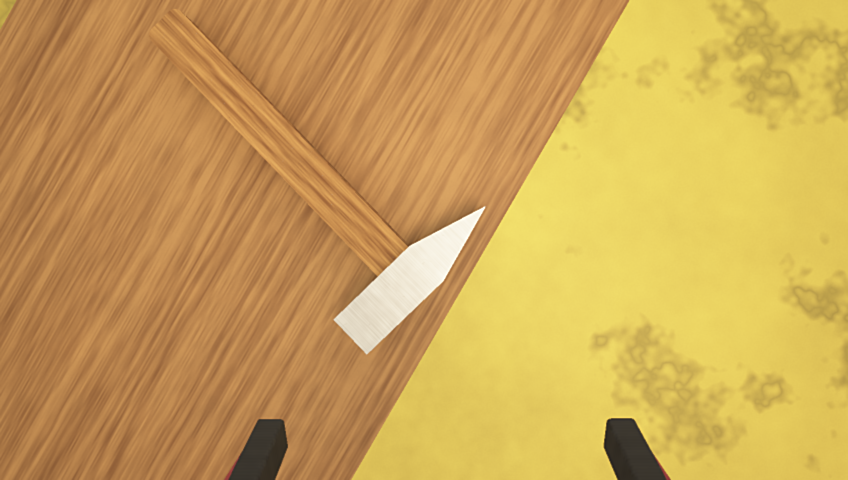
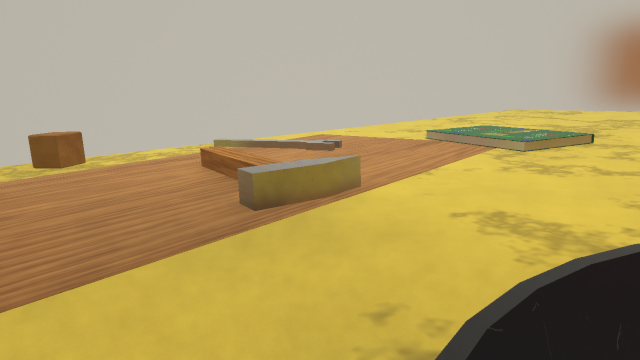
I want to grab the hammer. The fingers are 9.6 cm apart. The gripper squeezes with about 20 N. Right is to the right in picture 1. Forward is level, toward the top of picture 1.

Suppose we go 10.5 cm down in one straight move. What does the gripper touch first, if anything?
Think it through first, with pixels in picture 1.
Path of the gripper's tip: (443, 433) to (442, 352)
Height above the table: 16.9 cm to 6.3 cm
Nothing is in the way.
Answer: Nothing
